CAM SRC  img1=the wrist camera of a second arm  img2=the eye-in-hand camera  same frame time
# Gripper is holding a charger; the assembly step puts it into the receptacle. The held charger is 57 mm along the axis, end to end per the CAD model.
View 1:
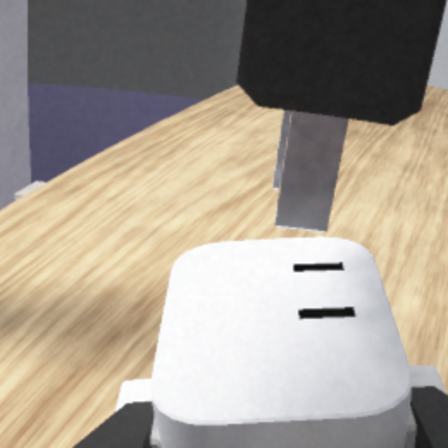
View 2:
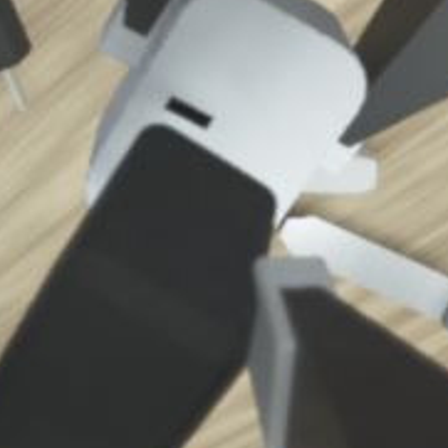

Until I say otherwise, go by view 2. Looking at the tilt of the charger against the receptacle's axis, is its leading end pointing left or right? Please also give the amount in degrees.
right, 8.7°

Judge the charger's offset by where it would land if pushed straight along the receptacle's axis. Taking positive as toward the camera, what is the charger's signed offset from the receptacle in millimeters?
-2.1 mm

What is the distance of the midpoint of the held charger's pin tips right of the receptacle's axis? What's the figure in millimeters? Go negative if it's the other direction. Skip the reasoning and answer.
2.4

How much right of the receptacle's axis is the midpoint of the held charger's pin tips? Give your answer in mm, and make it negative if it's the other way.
2.4

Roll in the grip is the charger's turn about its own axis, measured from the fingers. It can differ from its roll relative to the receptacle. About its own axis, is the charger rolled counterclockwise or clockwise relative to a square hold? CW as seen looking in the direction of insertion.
clockwise

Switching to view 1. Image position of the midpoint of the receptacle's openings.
x=322, y=288

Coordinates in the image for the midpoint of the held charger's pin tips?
x=297, y=208

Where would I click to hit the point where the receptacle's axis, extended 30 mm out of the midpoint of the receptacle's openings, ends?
x=321, y=72

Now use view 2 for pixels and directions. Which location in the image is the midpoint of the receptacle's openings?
x=168, y=146

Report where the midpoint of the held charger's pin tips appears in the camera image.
x=182, y=193

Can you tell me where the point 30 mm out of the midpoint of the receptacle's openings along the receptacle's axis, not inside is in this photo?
x=162, y=242

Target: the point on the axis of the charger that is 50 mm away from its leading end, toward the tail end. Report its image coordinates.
x=100, y=380

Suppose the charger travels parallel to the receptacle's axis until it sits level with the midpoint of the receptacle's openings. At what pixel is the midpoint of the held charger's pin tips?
x=183, y=159

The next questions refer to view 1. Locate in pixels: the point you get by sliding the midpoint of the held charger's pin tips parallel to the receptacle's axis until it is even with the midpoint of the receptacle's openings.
x=299, y=286
